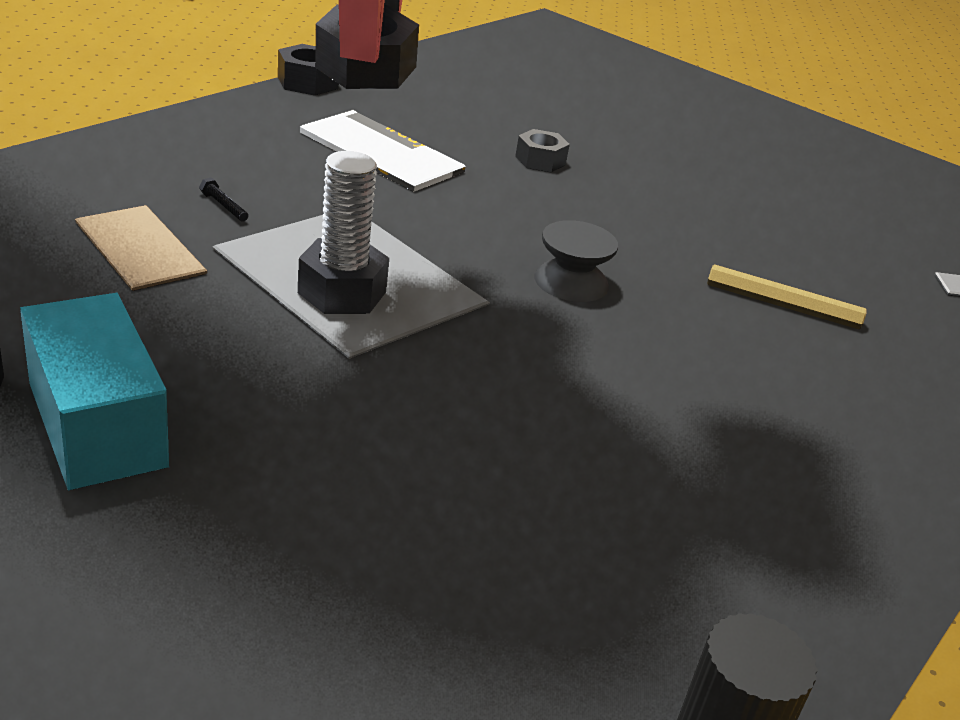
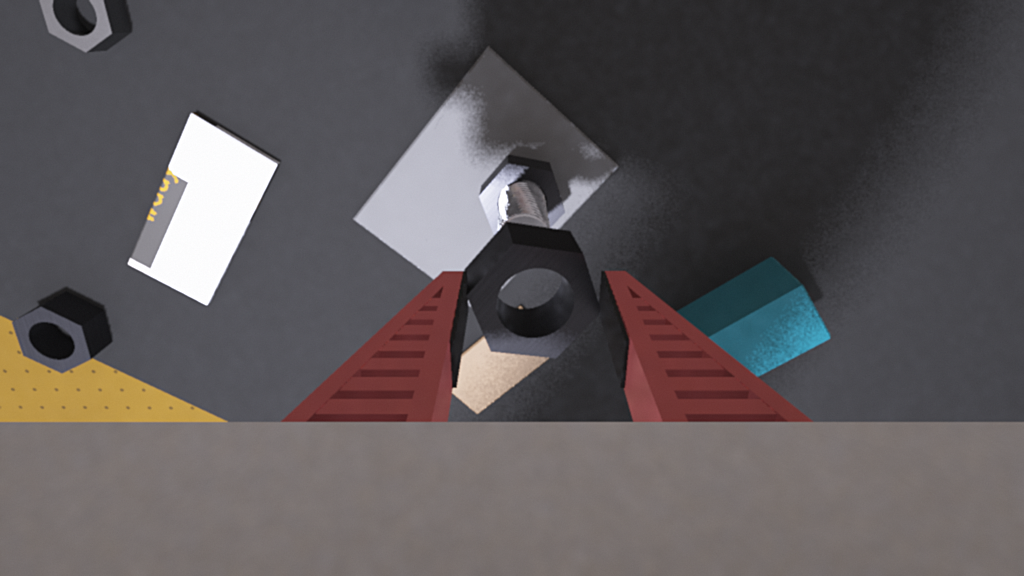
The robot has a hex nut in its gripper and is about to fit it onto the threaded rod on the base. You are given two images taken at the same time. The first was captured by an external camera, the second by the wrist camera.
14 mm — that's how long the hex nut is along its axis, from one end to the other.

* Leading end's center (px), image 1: (366, 68)
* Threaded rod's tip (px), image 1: (351, 161)
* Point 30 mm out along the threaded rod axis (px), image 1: (358, 66)
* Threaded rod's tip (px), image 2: (524, 240)
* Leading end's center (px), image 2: (526, 277)
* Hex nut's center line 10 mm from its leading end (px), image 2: (533, 296)
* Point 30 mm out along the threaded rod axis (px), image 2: (526, 286)
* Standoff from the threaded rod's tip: 30.1 mm
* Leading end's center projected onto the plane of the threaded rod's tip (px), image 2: (524, 232)
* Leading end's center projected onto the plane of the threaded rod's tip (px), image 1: (359, 162)
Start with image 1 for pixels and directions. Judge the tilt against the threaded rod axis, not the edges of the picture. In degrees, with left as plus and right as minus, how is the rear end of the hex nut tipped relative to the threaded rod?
+2°
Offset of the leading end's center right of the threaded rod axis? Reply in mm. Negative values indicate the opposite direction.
2.3
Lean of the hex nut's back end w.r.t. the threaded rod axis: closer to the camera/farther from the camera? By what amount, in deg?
6° closer
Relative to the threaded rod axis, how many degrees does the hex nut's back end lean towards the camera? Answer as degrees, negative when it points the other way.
6
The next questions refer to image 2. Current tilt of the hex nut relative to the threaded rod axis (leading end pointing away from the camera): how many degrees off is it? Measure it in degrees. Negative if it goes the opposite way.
-1
